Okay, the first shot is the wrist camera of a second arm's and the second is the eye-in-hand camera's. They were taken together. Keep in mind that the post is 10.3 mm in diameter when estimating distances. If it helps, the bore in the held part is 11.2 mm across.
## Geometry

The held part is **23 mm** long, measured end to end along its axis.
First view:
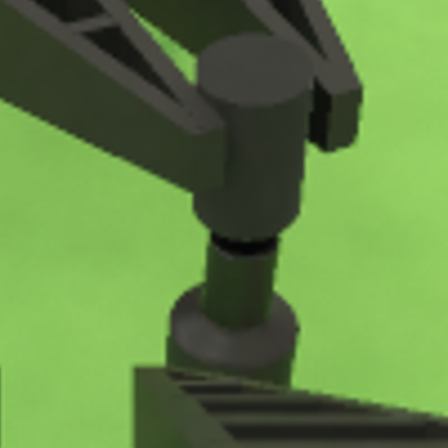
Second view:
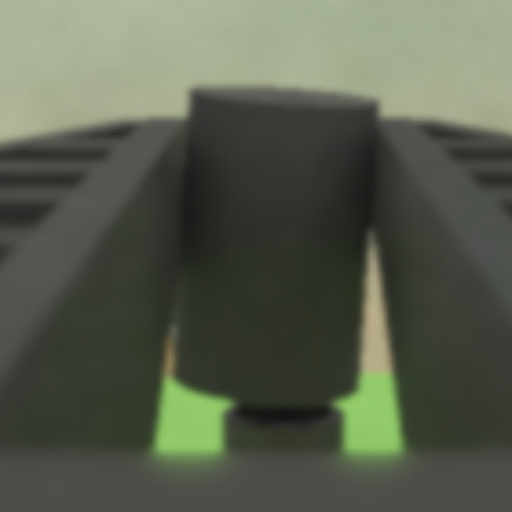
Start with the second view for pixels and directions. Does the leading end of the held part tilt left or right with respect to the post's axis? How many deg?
Left, 3.8°
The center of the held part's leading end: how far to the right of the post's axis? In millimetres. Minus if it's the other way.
-1.5
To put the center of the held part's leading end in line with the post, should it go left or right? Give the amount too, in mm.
Right, 1.5 mm
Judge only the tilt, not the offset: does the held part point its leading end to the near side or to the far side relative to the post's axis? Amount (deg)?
Near side, 0.6°
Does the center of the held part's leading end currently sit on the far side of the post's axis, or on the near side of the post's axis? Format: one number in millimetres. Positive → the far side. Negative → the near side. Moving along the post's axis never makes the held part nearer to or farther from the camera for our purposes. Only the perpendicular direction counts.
-2.7
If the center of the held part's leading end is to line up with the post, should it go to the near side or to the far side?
Far side
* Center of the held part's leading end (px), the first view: (246, 205)
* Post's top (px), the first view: (244, 235)
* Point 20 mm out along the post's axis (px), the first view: (259, 118)
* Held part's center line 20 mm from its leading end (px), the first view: (252, 89)
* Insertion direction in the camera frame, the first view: [0.00, 0.70, 0.72]
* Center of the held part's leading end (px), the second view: (265, 383)
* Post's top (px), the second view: (283, 411)
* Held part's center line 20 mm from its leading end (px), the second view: (282, 136)
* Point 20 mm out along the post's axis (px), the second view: (283, 169)
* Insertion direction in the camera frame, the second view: [0.00, 1.00, 0.10]
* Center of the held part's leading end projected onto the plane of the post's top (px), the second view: (265, 420)
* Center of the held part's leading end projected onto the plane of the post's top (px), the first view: (244, 221)
